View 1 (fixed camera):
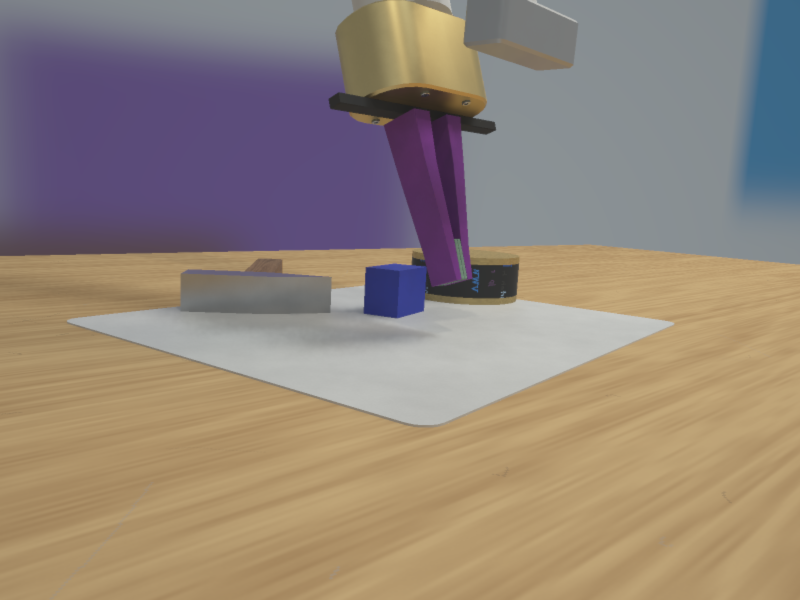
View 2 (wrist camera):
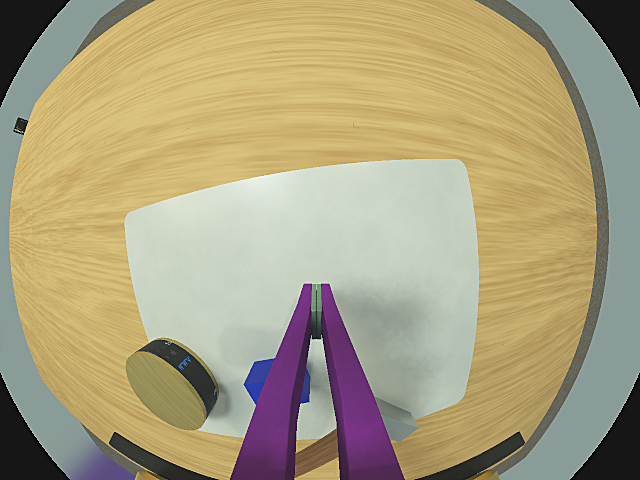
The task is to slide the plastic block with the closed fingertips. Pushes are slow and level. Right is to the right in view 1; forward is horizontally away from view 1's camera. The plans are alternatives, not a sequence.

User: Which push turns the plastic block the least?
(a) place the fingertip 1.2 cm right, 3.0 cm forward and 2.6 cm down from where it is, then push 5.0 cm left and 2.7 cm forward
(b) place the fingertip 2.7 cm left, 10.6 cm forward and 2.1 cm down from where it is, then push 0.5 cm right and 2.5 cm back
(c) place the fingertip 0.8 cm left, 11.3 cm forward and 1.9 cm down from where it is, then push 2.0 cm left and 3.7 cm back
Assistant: (c)

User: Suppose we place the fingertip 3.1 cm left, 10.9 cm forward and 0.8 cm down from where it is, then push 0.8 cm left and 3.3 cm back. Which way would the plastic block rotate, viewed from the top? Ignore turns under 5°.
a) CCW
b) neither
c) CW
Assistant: a

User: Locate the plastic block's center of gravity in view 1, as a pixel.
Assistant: (395, 289)
